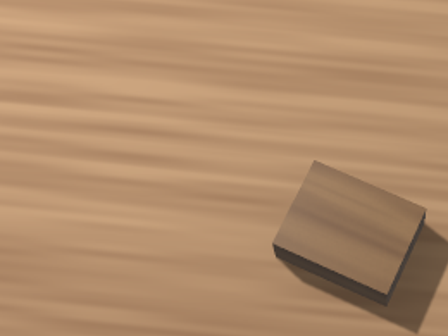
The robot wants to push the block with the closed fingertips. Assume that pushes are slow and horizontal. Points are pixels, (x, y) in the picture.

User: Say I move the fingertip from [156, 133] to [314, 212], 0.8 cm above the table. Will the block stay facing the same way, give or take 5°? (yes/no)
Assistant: yes
